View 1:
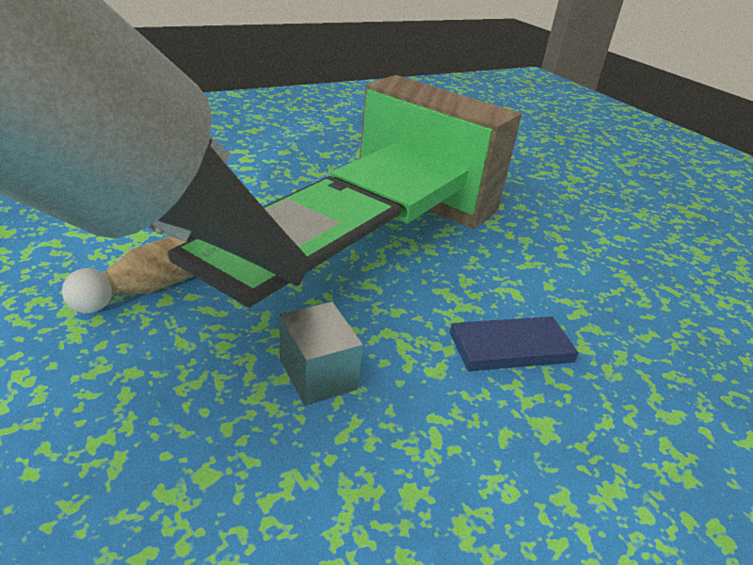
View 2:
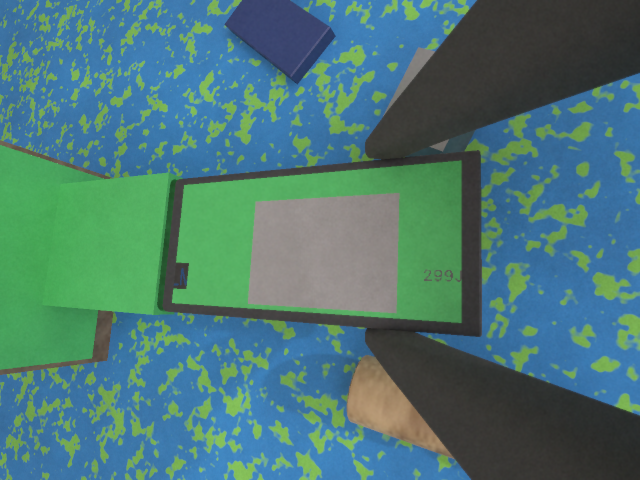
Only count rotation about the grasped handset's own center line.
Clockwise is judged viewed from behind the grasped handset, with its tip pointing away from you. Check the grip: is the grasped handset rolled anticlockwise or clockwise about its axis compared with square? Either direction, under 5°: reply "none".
clockwise
